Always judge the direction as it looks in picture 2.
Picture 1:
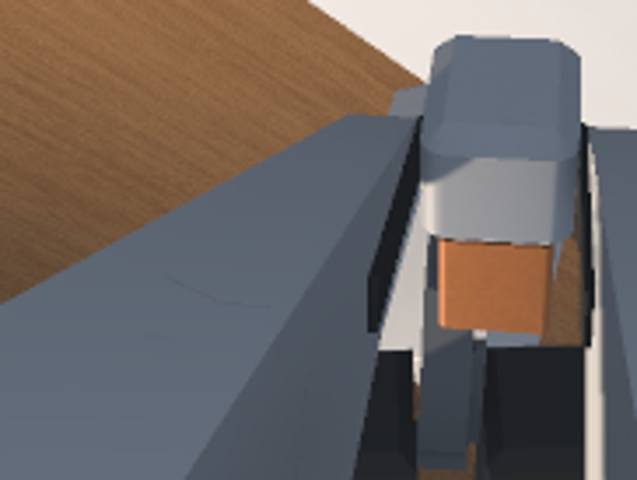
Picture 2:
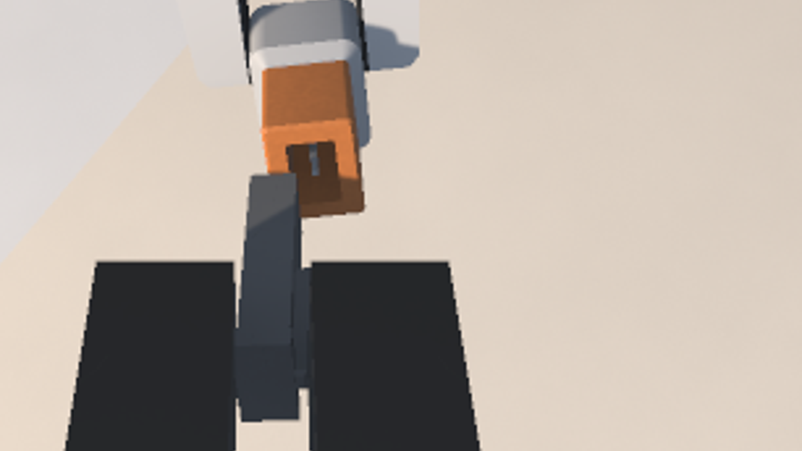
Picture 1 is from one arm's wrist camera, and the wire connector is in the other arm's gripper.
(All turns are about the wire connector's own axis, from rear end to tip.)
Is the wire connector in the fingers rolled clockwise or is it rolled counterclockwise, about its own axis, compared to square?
Counterclockwise

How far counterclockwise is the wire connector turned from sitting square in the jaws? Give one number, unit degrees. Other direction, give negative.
5

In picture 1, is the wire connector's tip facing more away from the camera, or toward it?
Toward
